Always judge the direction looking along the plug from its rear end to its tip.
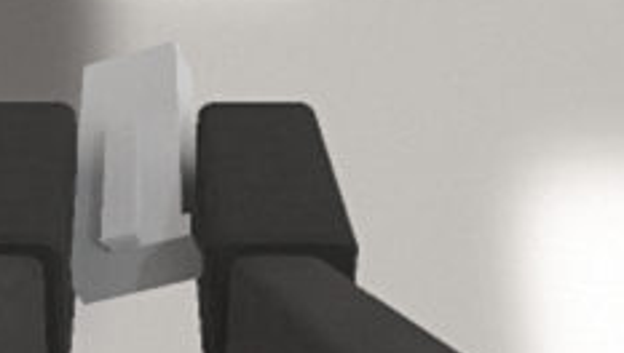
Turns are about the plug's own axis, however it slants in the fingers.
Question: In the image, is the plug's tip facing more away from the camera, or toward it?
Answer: away

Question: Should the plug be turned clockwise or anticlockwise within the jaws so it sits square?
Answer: clockwise
